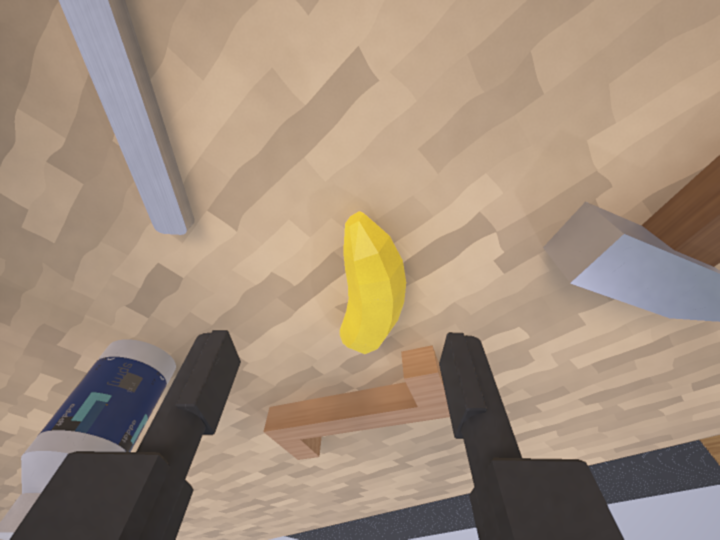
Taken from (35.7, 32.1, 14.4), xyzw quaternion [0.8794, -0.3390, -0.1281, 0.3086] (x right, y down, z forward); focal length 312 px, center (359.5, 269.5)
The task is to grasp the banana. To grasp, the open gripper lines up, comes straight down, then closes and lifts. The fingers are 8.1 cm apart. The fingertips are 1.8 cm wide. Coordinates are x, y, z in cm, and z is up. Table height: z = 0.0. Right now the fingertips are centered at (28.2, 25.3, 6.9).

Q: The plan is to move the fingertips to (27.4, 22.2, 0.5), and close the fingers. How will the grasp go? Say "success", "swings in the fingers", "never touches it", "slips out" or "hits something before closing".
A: success

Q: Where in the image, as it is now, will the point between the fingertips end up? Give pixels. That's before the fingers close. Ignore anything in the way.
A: (373, 290)

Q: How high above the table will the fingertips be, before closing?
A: 0.5 cm

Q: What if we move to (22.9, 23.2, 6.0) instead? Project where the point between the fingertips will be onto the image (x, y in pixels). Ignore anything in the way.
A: (295, 394)

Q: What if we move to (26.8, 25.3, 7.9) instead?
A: (311, 382)
